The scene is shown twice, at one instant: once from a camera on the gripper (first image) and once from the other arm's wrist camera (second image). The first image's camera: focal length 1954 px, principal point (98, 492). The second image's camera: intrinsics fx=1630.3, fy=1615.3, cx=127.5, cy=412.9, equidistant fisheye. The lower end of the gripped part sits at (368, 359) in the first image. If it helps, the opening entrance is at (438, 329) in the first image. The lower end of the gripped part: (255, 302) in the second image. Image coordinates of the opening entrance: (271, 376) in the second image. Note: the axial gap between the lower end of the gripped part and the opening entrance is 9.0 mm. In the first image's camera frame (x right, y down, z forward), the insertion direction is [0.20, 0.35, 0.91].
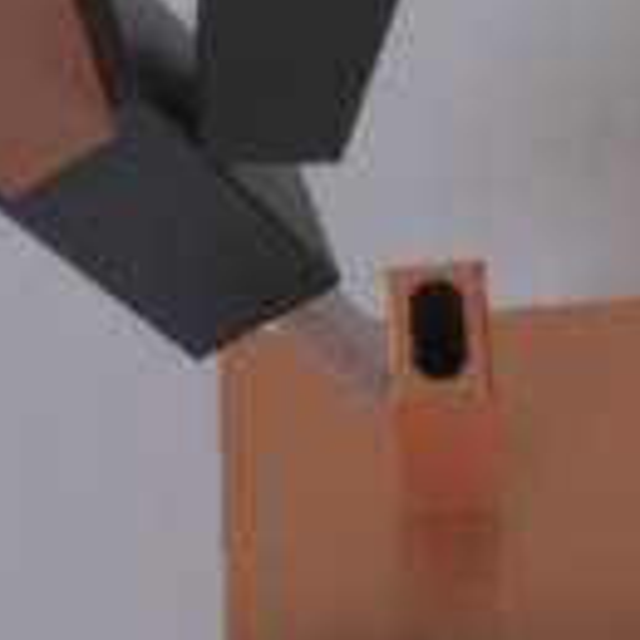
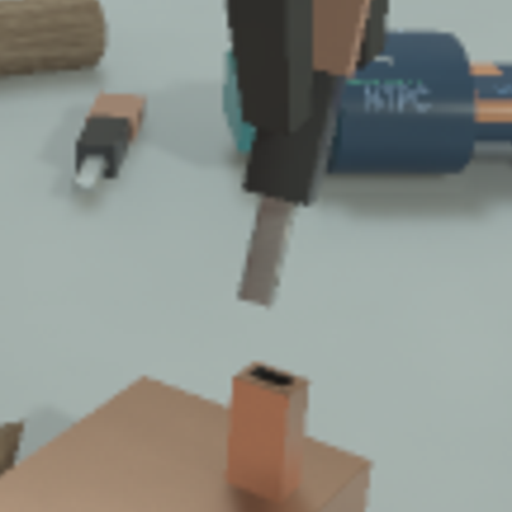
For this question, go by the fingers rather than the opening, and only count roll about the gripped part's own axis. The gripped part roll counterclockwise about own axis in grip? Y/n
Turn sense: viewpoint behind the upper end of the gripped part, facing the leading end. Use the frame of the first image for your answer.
yes

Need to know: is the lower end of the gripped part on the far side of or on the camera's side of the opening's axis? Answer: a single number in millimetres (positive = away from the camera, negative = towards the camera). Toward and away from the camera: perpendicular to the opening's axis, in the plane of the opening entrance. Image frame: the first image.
-6

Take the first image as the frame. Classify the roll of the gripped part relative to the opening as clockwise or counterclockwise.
counterclockwise

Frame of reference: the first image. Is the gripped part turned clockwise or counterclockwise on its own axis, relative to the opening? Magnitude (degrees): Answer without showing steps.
counterclockwise, 16 deg
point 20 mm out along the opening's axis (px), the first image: (423, 165)
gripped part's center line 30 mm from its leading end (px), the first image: (99, 117)
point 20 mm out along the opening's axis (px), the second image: (280, 255)
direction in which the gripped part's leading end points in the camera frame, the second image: [-0.20, 0.94, 0.26]
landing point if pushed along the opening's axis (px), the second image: (251, 354)
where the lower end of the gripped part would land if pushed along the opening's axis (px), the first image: (379, 421)
